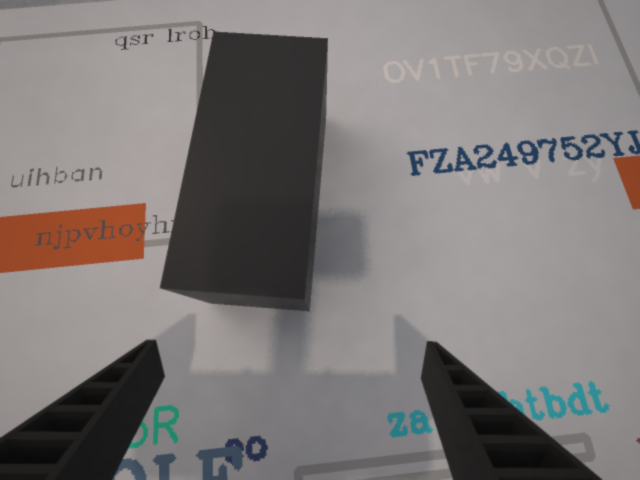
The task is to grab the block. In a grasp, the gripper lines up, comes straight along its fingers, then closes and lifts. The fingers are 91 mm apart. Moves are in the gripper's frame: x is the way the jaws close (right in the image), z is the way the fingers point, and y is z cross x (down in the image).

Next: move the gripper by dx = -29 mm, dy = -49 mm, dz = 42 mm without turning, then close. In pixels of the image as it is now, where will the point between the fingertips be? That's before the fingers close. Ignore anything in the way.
(224, 188)

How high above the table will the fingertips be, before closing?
42 mm

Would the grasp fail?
No

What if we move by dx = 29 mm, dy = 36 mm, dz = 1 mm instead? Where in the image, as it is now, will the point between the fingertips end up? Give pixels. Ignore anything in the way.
(369, 428)

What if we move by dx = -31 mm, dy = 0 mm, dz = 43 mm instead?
(232, 290)

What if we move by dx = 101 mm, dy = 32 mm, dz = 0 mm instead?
(557, 424)
